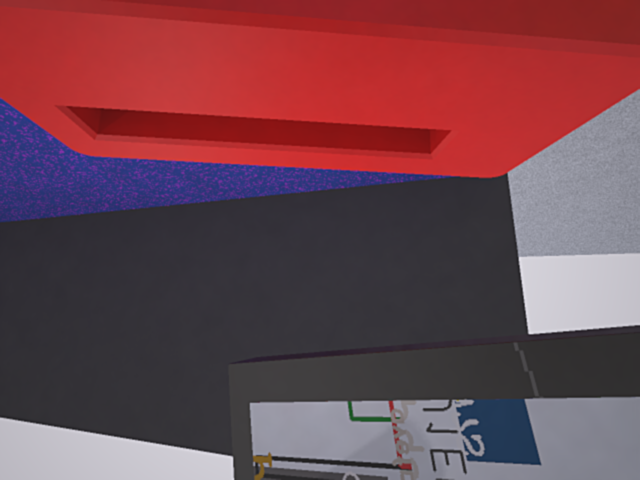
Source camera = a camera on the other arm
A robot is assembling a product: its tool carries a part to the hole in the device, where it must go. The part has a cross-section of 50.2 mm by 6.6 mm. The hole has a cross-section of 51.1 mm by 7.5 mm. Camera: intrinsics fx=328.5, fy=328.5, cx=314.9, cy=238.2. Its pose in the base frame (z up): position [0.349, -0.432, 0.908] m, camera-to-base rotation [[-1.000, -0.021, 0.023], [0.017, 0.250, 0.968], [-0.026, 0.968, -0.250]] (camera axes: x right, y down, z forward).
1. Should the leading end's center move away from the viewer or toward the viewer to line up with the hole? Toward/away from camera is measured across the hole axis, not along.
away
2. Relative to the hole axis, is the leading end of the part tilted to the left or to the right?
left
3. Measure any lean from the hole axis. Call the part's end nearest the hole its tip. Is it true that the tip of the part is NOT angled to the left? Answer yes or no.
no
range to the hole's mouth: 5.0 cm
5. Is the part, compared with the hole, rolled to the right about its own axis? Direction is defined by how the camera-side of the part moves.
no
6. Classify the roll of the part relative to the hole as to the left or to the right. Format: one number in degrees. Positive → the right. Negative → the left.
-30.5
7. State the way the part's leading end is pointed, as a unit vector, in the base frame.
[0.14, 0.00, -0.99]
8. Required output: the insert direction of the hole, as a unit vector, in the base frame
[0.00, -0.04, -1.00]
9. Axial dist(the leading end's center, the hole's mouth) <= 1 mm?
no
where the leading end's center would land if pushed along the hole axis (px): (409, 127)
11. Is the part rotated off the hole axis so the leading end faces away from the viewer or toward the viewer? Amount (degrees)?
away, 2.0°
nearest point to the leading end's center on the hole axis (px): (254, 339)
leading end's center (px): (417, 346)
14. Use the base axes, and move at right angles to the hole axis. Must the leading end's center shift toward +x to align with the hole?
yes
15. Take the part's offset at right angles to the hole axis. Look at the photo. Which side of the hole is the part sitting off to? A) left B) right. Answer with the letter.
B
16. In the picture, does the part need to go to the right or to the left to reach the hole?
It needs to go to the left.
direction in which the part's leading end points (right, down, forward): [-0.12, -0.96, 0.25]
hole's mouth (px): (267, 135)
